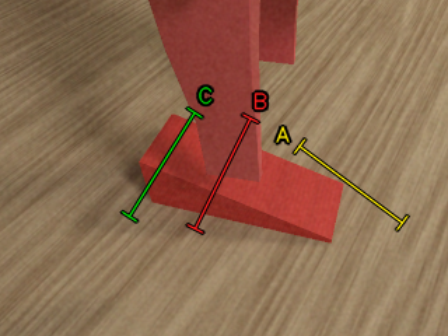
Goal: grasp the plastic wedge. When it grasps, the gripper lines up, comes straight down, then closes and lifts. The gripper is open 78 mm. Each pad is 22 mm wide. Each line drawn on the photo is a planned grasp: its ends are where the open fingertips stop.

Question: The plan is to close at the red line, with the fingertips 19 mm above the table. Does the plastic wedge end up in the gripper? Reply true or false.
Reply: true
